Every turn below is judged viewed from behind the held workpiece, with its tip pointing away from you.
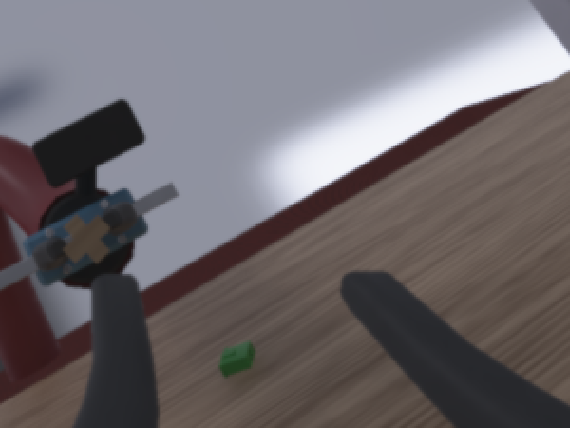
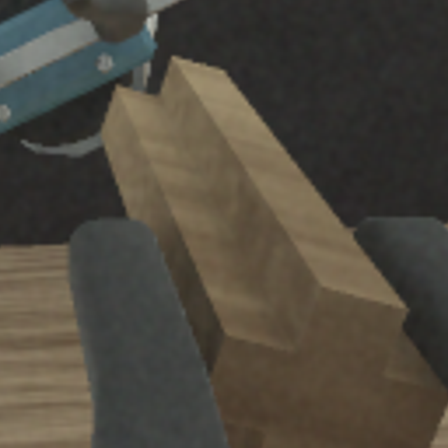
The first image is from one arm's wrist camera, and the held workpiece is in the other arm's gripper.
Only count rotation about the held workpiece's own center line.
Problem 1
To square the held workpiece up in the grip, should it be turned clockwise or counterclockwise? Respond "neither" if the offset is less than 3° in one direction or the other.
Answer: counterclockwise
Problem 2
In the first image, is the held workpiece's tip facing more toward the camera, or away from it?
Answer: toward
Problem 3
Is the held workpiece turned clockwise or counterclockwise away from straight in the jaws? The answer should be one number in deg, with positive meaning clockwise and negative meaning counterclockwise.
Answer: 16
